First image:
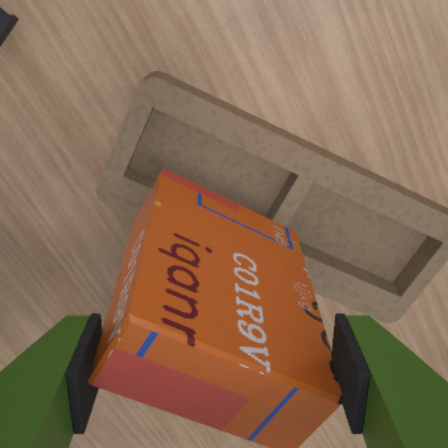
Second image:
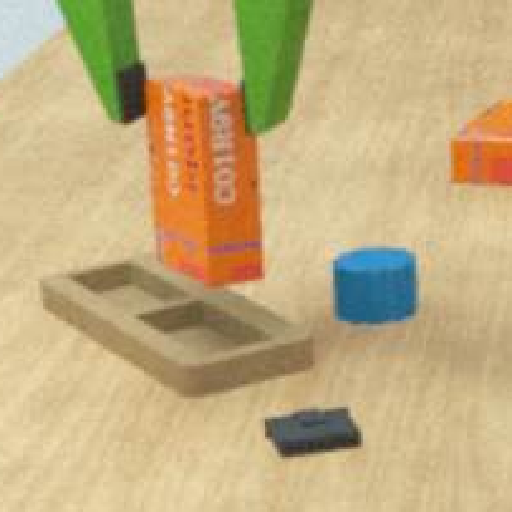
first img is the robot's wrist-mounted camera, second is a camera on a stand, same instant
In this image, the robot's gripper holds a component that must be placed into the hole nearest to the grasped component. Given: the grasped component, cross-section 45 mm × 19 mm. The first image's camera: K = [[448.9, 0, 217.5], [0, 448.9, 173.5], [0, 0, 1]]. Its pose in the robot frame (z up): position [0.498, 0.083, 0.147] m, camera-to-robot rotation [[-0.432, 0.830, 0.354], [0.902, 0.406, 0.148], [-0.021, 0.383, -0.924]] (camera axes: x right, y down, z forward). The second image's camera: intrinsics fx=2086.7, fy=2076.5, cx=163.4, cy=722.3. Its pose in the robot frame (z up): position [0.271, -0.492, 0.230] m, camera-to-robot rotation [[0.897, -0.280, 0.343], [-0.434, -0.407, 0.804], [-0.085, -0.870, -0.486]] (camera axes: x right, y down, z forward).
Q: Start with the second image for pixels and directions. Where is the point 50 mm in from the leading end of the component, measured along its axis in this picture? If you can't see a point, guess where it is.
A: (199, 114)

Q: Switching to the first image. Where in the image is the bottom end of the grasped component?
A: (216, 223)

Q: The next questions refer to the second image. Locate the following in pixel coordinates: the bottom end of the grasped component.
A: (209, 270)

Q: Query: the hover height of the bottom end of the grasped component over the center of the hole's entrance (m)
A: 0.0160 m

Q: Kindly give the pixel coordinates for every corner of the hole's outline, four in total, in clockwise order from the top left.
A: (132, 315), (201, 299), (274, 338), (202, 356)

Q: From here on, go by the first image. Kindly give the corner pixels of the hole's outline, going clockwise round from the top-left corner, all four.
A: (152, 107), (298, 175), (262, 236), (123, 176)

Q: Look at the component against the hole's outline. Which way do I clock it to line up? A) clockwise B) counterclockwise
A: B

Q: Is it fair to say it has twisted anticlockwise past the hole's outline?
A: No

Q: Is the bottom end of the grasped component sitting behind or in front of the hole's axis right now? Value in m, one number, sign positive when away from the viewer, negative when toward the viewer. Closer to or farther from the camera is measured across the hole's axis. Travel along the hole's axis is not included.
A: +0.0087

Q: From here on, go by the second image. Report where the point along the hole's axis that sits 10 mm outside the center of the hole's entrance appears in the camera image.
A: (199, 297)

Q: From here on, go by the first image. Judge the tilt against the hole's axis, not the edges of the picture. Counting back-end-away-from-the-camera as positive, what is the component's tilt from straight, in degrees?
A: 3 degrees

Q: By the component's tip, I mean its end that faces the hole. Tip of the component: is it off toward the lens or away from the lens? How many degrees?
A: Toward the lens, 3°

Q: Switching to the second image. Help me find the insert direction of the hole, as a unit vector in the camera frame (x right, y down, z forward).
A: [0.09, 0.87, 0.49]

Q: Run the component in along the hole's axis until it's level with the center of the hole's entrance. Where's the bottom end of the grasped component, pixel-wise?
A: (213, 317)

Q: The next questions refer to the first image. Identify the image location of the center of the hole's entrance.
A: (210, 175)

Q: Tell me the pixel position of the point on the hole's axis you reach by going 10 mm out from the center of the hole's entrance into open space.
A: (209, 188)

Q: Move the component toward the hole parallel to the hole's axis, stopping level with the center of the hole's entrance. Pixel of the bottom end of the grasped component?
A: (217, 200)

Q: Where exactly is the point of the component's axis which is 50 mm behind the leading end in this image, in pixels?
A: (217, 355)

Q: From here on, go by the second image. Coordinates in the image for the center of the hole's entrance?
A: (202, 326)

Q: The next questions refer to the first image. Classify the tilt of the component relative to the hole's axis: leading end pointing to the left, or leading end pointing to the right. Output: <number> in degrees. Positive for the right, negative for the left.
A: -2

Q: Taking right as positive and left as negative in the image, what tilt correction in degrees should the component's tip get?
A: 2°

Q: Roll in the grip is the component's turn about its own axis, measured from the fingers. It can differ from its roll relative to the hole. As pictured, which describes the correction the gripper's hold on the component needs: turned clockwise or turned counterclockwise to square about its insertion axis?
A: It needs to be turned counterclockwise.

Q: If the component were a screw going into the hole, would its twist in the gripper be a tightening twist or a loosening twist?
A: It would be a tightening twist of 29 degrees.
